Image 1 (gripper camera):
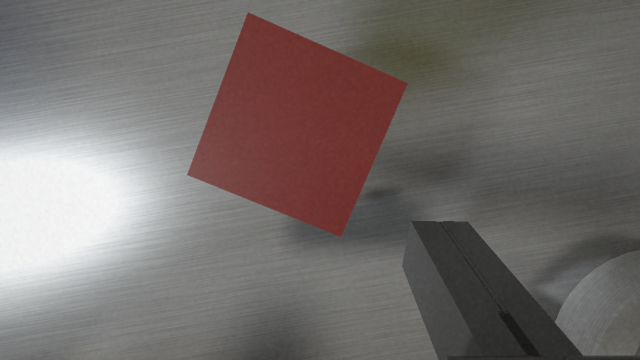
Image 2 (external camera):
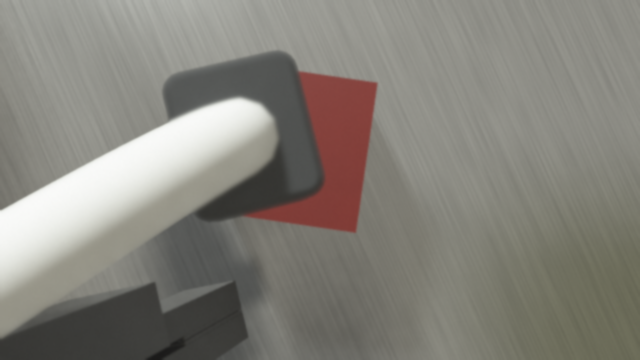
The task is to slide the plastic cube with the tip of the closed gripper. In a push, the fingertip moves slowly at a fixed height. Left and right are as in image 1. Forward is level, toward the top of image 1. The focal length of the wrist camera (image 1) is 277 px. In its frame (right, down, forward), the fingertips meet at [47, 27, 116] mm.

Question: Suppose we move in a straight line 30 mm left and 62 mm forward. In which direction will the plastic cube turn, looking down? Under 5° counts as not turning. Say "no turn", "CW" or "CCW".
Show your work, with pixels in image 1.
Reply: The push goes from [433, 244] to [363, 91].
In image 1, it goes mostly up.
The center of mass is at [300, 134].
The push's line passes right of the center of mass.
Pushing up, right of the center of mass, turns it counterclockwise.
Answer: CCW
